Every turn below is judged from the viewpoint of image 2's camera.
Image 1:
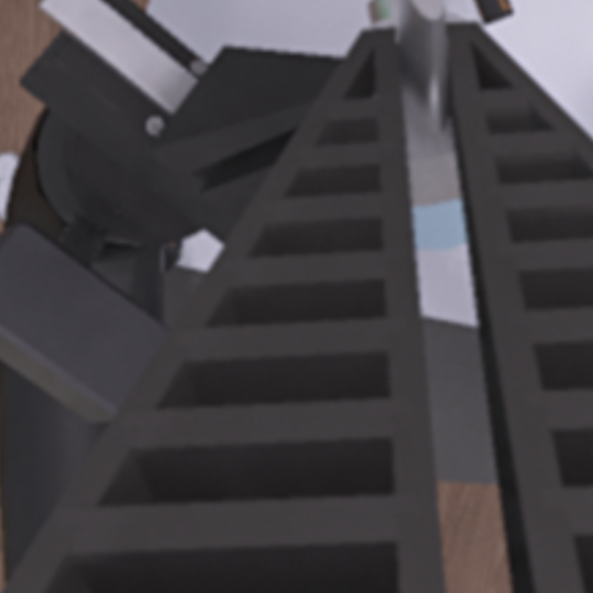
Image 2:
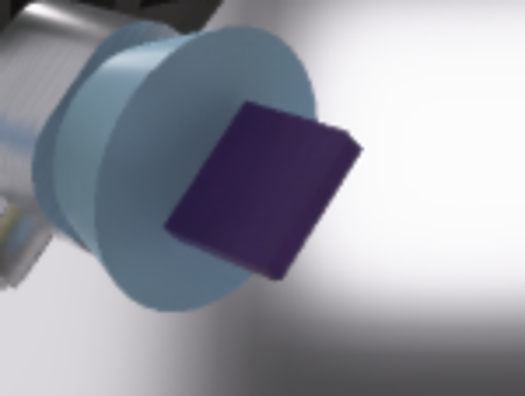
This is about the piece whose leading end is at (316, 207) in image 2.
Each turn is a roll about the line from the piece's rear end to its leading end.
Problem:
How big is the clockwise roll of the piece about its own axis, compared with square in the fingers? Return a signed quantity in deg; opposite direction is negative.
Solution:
11

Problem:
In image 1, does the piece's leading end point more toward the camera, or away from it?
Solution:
Away
